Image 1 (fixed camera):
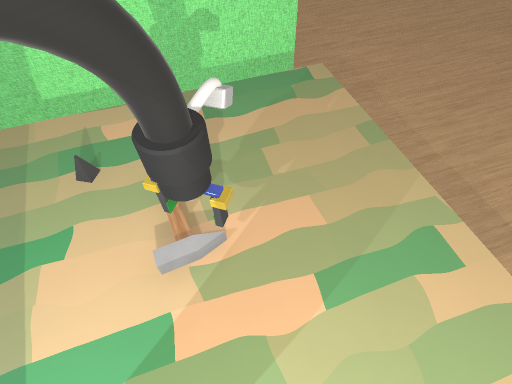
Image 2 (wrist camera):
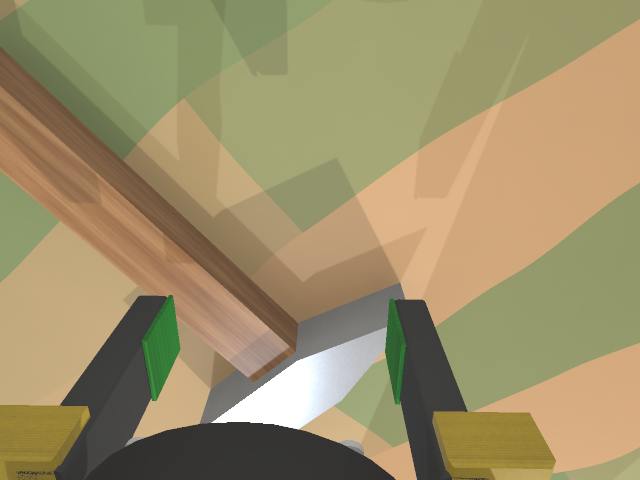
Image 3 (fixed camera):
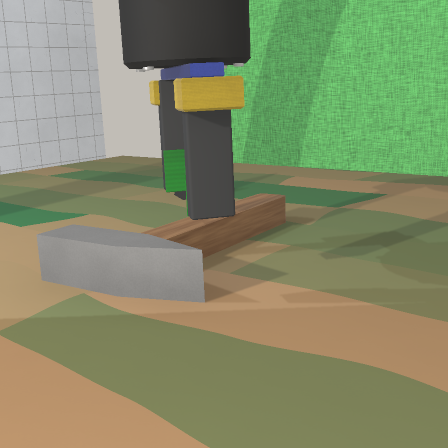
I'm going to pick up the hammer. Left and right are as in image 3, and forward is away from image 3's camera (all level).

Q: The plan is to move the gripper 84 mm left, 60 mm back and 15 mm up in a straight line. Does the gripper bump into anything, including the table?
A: No.
